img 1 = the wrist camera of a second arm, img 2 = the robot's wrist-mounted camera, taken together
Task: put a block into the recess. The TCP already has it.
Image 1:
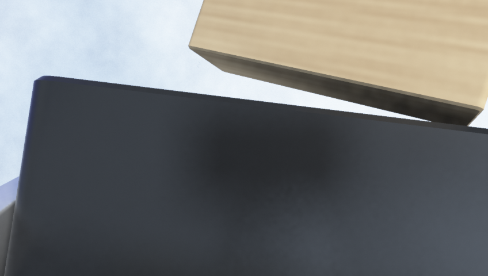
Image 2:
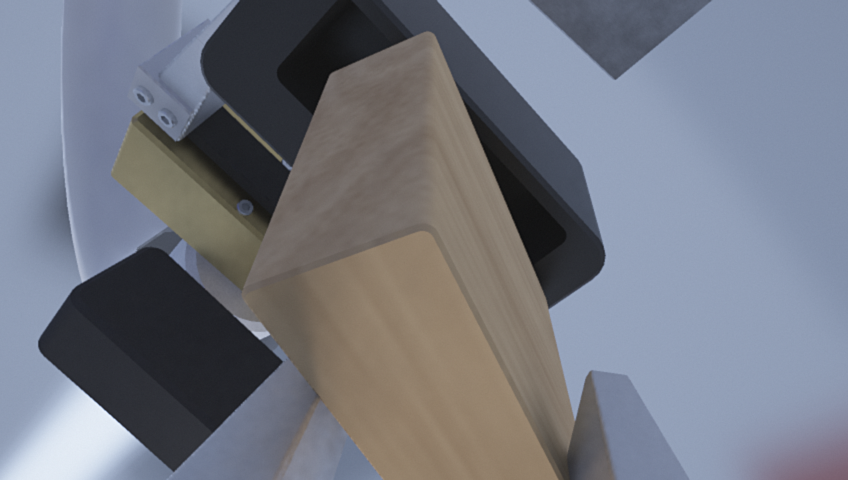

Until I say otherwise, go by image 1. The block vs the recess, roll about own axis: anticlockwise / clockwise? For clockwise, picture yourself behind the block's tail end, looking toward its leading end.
clockwise

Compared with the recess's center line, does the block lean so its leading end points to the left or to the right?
left

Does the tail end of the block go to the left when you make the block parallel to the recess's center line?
yes

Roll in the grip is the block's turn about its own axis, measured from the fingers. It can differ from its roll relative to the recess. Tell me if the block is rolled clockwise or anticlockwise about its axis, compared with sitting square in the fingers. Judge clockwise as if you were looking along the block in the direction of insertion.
anticlockwise
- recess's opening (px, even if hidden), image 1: (276, 116)
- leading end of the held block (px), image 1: (317, 85)
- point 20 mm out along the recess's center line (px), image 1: (287, 27)
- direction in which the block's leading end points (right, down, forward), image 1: [-0.32, 0.95, -0.01]
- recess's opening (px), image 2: (425, 157)
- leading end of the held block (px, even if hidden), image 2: (449, 201)
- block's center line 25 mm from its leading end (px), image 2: (453, 287)
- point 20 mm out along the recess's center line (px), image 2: (408, 196)
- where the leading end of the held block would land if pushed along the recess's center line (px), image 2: (454, 186)
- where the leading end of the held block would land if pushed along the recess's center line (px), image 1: (312, 121)
